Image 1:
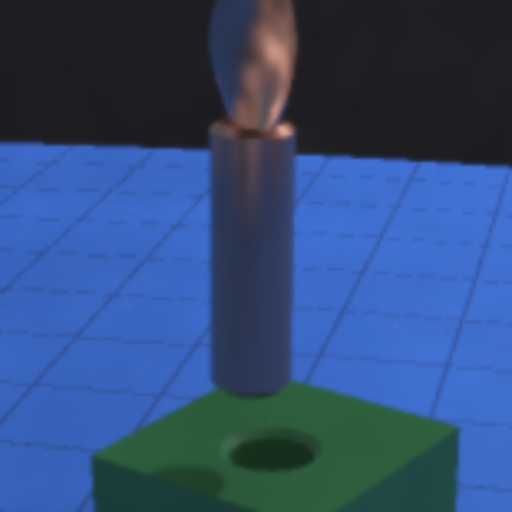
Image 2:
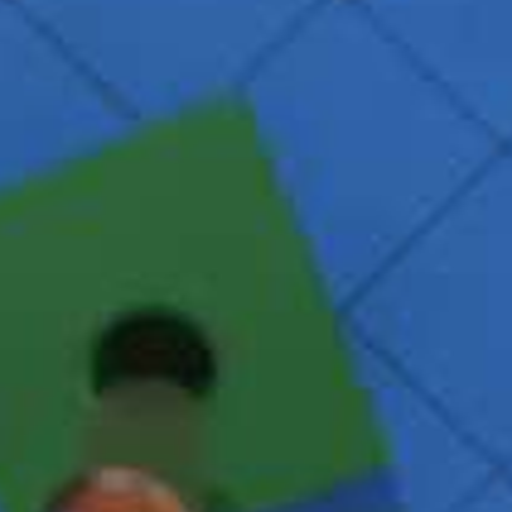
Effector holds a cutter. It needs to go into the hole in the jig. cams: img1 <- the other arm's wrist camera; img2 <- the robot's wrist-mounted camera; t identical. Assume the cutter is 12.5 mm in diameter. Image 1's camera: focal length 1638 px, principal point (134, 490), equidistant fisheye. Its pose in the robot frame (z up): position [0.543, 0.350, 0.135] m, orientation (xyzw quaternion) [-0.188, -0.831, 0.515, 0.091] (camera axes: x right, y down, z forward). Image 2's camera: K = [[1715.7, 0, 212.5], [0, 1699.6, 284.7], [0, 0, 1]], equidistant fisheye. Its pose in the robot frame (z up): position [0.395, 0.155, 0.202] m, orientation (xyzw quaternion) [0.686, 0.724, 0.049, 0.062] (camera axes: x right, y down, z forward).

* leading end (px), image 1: (250, 385)
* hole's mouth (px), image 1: (271, 448)
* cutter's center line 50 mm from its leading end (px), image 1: (253, 61)
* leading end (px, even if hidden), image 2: (147, 435)
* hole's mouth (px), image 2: (152, 376)
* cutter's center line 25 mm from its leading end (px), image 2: (128, 497)
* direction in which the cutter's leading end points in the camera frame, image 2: [0.03, -0.13, 0.99]
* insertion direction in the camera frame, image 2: [0.02, -0.16, 0.99]
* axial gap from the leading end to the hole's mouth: 12 mm
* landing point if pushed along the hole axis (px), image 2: (153, 409)
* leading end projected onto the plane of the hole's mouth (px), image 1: (251, 454)
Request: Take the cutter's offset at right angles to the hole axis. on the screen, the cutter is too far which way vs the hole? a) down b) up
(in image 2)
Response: a
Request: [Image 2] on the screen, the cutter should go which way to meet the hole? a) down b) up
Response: b
